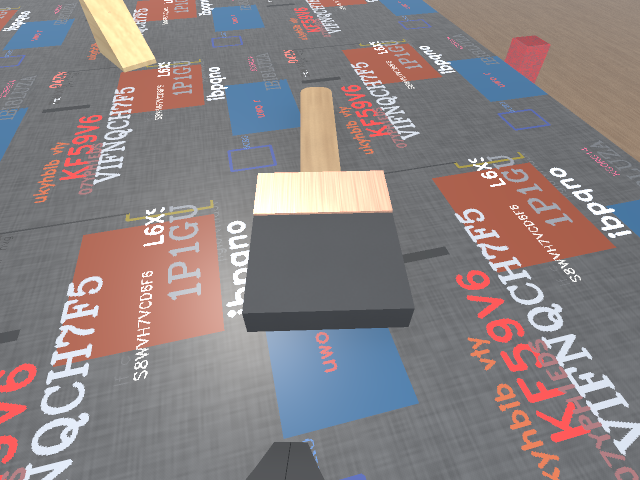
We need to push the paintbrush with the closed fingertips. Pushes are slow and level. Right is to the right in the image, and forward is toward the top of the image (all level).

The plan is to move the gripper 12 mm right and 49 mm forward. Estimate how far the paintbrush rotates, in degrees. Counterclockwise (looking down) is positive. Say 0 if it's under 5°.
0

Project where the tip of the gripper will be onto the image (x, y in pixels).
(332, 295)

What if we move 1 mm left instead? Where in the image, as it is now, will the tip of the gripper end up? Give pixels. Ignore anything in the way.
(289, 450)

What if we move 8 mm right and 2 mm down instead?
(319, 452)
